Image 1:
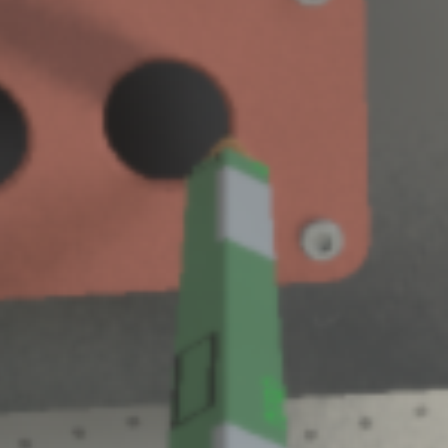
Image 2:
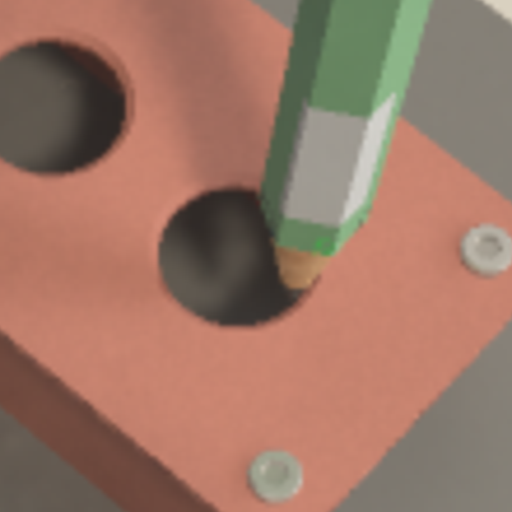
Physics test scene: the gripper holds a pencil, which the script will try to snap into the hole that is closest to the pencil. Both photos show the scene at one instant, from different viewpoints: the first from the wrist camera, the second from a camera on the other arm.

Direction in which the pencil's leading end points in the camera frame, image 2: [0.02, 0.31, 0.95]
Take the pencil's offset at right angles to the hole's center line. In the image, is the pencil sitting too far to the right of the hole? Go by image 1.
Yes
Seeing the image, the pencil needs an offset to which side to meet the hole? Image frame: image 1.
The left
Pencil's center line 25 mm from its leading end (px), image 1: x=229, y=219
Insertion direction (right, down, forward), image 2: [0.02, 0.31, 0.95]
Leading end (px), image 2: x=291, y=295
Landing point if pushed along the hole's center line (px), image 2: x=288, y=307
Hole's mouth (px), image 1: x=165, y=124
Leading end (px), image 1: x=229, y=136
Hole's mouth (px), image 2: x=236, y=251
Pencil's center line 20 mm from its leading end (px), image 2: x=316, y=193
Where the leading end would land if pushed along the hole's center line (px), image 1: x=229, y=129
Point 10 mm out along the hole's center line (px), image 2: x=246, y=201
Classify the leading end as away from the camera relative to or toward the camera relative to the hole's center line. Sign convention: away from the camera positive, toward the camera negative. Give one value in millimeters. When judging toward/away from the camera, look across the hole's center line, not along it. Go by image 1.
0.1
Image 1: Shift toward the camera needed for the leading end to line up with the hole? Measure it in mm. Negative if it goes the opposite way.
0.1
